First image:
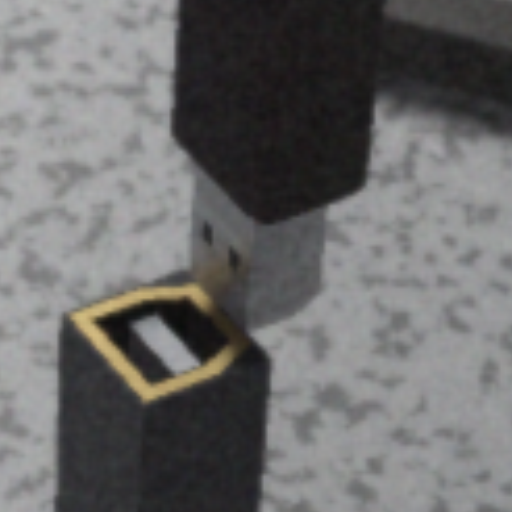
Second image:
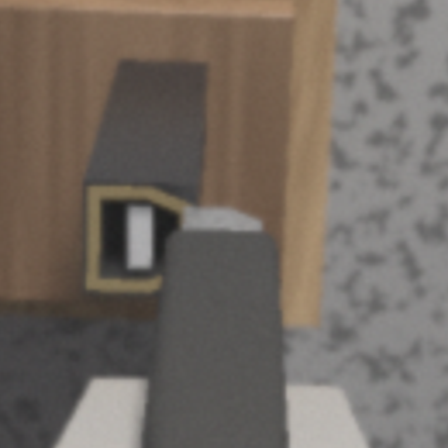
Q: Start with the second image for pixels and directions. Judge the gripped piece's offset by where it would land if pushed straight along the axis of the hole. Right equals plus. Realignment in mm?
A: -8 mm
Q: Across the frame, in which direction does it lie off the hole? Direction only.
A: right
